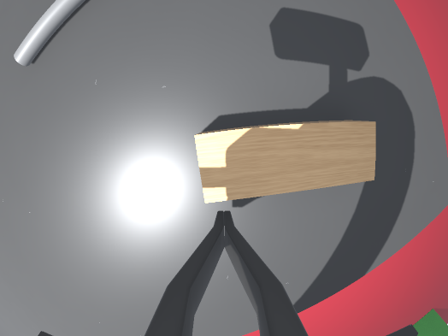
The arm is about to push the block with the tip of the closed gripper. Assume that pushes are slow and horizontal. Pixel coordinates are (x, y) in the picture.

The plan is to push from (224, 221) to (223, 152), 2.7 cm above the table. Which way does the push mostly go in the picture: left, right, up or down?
up

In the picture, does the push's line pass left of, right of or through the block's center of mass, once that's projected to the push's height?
Left of it

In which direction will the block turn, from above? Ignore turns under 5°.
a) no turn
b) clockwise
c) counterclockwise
b
